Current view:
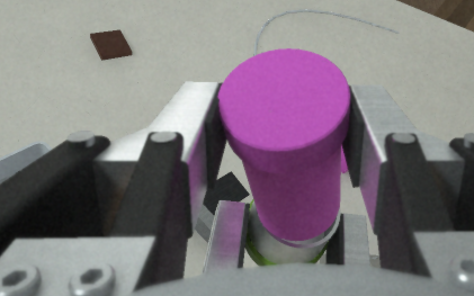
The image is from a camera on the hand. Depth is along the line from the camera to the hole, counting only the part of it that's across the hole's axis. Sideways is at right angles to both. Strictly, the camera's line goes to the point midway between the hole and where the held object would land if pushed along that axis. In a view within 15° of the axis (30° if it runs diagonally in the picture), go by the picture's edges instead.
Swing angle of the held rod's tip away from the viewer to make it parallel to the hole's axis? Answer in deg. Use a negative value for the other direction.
-10
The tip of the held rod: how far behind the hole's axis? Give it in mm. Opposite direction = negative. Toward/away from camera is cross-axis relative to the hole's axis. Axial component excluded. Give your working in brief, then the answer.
Tip at (298, 199), hole at (299, 204)
Gap along the axis ≈ 10.4 mm
Pushed straight in, it lands at (291, 213)
Its miss has a component of 10.9 px toward the viewer
Scale that way ≈ 2.38 px/mm
Offset = 10.9 / 2.38 = 4.6 mm
So: -4.6
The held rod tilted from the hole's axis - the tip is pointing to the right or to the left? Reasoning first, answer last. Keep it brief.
Tip at (298, 199)
50 mm back along its center line: (286, 114)
If it were straight, that would be at (345, 113)
The difference has a component of 49.7 px to the left
At about 3.64 px/mm, that's 49.7 / 3.64 = 13.7 mm
Its back end leans asin(13.7 / 50) = 16° that way, so its tip points to the right
So: Right
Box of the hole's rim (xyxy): [259, 169, 336, 244]
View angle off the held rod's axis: 27°
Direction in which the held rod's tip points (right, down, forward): [0.02, 0.67, 0.75]
